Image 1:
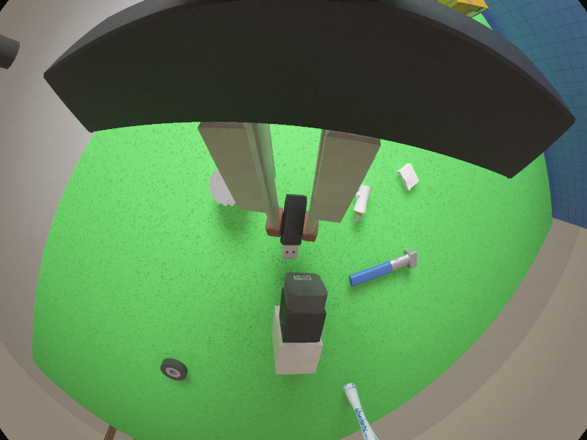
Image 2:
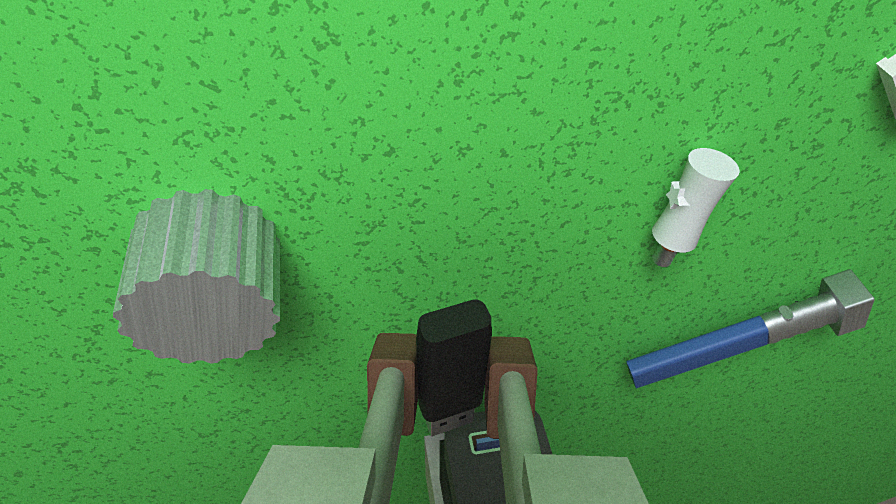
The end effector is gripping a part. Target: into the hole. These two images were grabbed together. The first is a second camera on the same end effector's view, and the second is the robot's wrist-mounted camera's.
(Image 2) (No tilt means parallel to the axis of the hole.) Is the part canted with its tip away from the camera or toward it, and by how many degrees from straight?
Tip away from the camera, 2°
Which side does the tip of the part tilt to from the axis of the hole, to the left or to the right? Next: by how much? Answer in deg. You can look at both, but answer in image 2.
1° left
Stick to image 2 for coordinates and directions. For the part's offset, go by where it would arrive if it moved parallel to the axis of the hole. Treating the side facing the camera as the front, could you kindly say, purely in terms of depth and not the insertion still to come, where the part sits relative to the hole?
In front of it
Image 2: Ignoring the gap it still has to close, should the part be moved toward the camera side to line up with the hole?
No
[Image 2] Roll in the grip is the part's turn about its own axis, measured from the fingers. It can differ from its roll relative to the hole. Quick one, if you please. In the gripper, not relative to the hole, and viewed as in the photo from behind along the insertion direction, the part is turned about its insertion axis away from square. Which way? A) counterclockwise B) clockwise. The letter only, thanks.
A
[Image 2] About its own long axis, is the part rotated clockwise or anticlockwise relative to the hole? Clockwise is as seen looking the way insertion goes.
anticlockwise
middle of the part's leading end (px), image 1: (288, 257)
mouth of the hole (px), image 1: (302, 277)
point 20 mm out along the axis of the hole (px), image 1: (305, 255)
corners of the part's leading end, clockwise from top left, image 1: (280, 256), (295, 256), (296, 258), (281, 259)
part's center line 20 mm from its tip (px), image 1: (291, 233)
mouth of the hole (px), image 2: (493, 440)
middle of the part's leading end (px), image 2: (449, 422)
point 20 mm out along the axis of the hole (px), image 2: (498, 407)
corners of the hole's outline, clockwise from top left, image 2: (471, 436), (512, 429), (516, 444), (474, 451)
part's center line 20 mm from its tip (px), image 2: (451, 386)
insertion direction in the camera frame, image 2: [-0.02, 0.66, 0.75]
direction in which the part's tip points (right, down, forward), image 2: [-0.02, 0.63, 0.77]
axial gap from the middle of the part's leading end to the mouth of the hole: 17.7 mm
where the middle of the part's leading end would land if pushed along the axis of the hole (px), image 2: (448, 450)
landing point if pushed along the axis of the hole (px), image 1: (286, 277)
